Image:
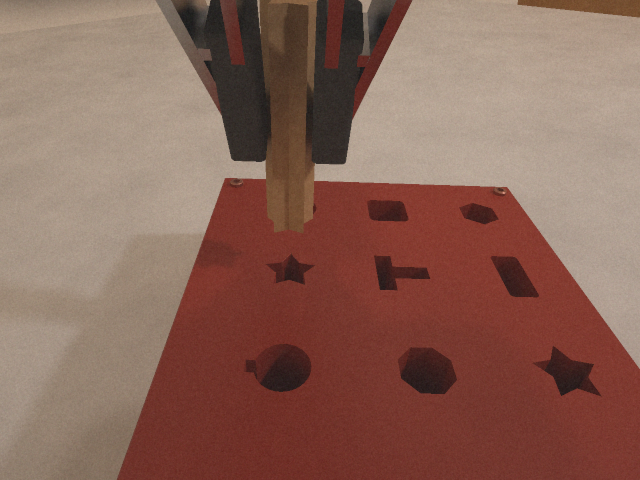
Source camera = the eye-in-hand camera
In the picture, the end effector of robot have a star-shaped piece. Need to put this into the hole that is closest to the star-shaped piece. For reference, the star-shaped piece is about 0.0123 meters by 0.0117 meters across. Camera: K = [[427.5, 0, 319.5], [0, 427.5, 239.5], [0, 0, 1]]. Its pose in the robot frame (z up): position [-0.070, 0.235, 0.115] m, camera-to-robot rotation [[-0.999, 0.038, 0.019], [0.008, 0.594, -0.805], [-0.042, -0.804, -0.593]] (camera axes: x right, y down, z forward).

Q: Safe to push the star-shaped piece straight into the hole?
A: Yes. It's lined up and straight, so push it straight in.

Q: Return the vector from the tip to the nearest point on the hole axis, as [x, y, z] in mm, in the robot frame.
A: [0.0, 0.0, 0.0]

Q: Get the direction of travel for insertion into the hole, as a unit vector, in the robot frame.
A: [0.08, 0.00, -1.00]

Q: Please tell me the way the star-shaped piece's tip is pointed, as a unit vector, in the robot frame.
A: [0.08, 0.00, -1.00]

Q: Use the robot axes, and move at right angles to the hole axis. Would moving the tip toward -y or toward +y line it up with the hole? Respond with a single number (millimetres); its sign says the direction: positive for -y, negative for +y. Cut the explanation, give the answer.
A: 0.0

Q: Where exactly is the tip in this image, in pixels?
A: [289, 221]

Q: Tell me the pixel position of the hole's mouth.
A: [289, 269]

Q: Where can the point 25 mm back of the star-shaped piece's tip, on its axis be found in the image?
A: [289, 133]

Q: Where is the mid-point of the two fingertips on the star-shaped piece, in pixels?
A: [289, 144]

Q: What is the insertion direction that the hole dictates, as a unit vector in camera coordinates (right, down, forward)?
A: [-0.04, 0.80, 0.59]

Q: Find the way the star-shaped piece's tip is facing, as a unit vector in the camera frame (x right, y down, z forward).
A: [-0.04, 0.81, 0.59]

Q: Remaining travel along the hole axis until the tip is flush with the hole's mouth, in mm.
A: 16.8 mm

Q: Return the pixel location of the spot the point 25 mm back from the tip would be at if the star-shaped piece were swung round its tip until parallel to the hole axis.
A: [289, 133]

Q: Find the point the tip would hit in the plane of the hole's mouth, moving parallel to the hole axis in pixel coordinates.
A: [289, 269]
